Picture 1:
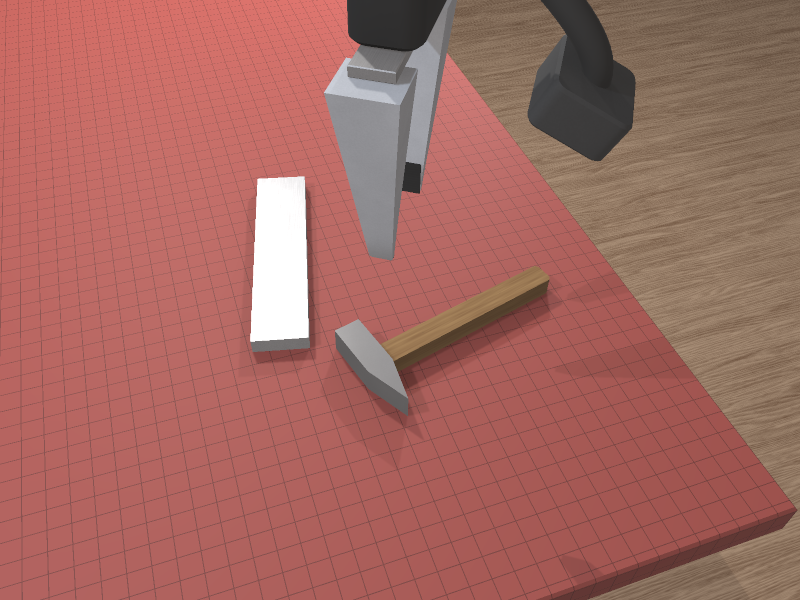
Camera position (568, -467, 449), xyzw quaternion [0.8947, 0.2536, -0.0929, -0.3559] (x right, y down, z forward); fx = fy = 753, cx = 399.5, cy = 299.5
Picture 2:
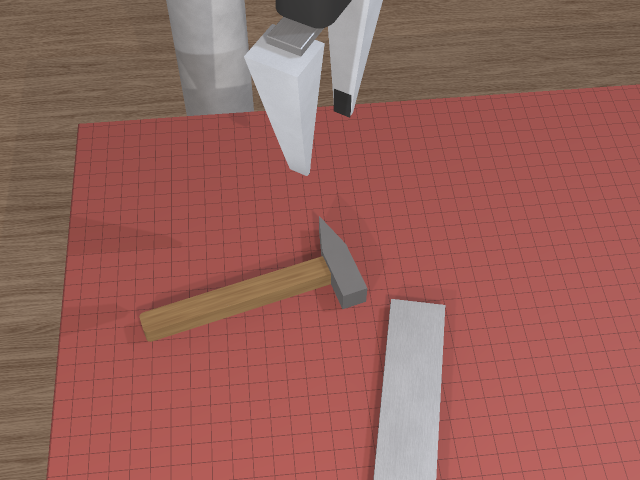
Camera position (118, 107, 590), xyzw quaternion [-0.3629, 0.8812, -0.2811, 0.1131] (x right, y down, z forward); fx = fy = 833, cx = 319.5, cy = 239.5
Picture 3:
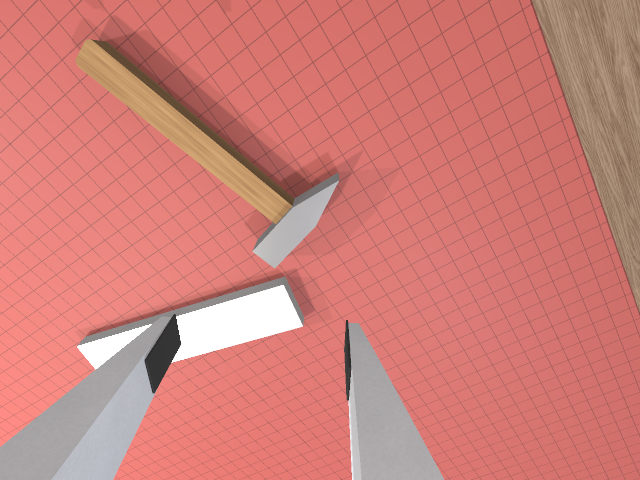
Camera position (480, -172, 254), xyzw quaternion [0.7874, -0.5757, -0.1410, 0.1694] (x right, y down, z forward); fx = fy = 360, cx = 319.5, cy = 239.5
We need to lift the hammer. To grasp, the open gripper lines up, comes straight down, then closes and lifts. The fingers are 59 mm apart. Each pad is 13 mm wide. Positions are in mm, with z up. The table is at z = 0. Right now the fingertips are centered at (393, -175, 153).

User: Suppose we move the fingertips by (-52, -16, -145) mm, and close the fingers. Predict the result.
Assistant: A finger catches its edge, and pushes it aside.
